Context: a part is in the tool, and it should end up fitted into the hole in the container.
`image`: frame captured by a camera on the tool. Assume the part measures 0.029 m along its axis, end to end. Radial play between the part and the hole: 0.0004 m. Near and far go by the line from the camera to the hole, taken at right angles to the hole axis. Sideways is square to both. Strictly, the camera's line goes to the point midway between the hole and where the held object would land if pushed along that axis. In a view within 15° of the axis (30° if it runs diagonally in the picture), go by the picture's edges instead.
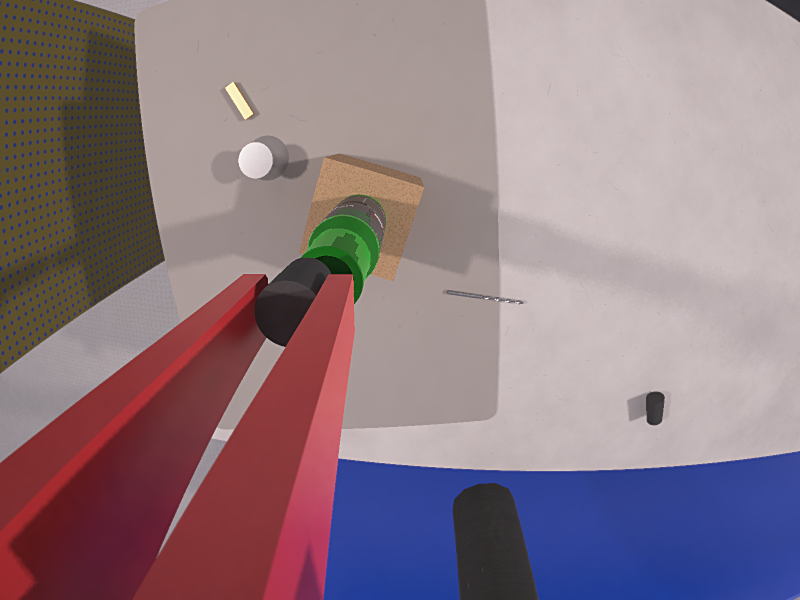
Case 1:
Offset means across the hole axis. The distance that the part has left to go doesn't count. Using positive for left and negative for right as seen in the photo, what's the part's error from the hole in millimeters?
+6 mm
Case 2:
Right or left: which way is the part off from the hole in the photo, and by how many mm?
Left, 6 mm
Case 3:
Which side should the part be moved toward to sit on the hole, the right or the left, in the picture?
right
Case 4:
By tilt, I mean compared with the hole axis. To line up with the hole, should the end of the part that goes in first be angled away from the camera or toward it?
toward
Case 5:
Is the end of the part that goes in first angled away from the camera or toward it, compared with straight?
away
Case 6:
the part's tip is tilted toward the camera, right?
no
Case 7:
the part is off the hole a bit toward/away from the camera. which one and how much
toward, 1 mm
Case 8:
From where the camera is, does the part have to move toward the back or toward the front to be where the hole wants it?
back
